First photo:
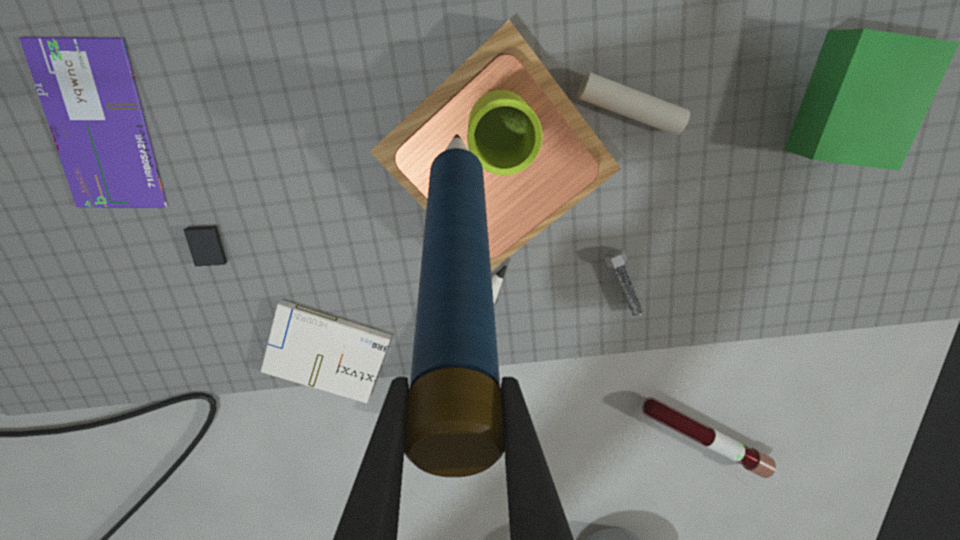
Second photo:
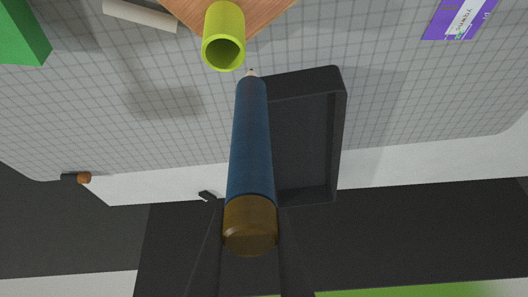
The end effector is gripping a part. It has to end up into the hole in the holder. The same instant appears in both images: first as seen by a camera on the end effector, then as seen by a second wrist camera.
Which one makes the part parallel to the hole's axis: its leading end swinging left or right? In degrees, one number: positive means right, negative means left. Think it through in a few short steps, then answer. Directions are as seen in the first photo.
Leading end at (456, 136)
50 mm back along its center line: (456, 220)
If it were straight, that would be at (449, 170)
The difference has a component of 5.3 px right
At about 4.07 px/mm, that's 5.3 / 4.07 = 1.3 mm
Its rear end leans asin(1.3 / 50) = 1° that way, so its leading end points left
Answer: 1
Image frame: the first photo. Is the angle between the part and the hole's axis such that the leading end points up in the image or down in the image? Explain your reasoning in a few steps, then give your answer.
Leading end at (456, 136)
50 mm back along its center line: (456, 220)
If it were straight, that would be at (449, 170)
The difference has a component of 52.0 px down in the image
At about 3.96 px/mm, that's 52.0 / 3.96 = 13.1 mm
Its rear end leans asin(13.1 / 50) = 15° that way, so its leading end points up in the image
Answer: up
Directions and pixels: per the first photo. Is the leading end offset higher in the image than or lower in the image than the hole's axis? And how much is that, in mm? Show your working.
Leading end at (456, 136), hole at (504, 138)
Gap along the axis ≈ 11.6 mm
Pushed straight in, it lands at (458, 130)
Its miss has a component of 7.5 px up in the image
Scale that way ≈ 2.9 px/mm
Offset = 7.5 / 2.9 = 2.6 mm
Answer: higher, 2.6 mm
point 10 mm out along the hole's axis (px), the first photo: (506, 143)
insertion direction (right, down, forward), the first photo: [-0.01, -0.41, 0.91]
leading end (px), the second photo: (251, 69)
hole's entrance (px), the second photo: (223, 54)
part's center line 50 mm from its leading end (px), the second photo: (251, 115)
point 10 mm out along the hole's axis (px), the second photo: (223, 64)
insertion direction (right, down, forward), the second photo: [-0.06, -0.81, 0.58]
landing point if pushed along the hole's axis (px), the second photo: (250, 57)
